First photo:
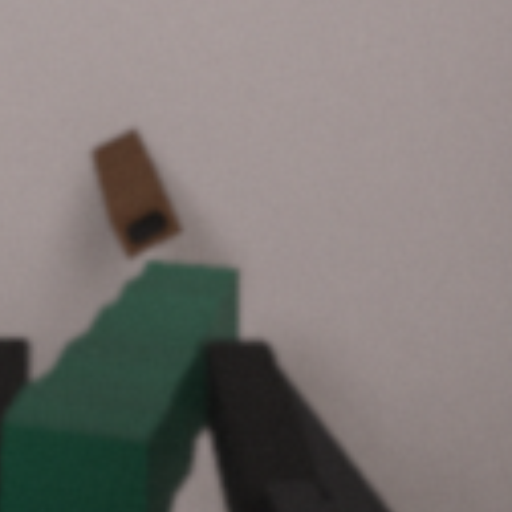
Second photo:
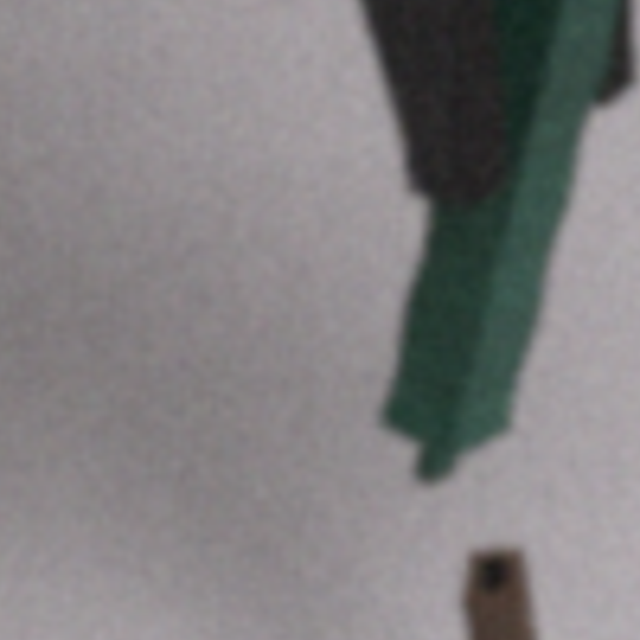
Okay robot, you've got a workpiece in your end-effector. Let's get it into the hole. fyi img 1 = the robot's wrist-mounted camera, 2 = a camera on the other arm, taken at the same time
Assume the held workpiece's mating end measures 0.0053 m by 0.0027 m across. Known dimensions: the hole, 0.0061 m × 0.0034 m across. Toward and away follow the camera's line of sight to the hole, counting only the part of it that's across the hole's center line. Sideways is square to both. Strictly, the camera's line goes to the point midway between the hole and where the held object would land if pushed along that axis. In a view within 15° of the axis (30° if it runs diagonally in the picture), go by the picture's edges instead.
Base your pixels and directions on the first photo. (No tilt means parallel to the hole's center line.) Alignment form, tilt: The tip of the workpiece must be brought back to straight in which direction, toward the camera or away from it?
The tip must be brought back 18° toward the camera.

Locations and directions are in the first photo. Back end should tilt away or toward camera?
away

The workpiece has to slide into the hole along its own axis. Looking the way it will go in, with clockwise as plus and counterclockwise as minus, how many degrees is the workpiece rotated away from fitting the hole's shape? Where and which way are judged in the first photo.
+28°

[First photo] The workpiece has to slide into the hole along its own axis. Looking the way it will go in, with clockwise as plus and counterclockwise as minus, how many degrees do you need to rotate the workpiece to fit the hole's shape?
-28°

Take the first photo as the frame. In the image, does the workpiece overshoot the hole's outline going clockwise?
Yes.

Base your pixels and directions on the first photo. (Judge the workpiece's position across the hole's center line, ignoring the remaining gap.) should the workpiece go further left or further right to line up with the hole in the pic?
further left

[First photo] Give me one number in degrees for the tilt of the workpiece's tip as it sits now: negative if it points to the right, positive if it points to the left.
-13°

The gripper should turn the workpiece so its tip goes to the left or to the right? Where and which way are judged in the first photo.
So the tip goes to the left.

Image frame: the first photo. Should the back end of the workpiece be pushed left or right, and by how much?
Right, 13°

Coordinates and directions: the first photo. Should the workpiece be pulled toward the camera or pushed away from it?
pulled

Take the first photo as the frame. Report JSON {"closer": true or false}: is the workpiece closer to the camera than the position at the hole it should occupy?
{"closer": false}

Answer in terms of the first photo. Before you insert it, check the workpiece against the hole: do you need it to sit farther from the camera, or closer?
Closer
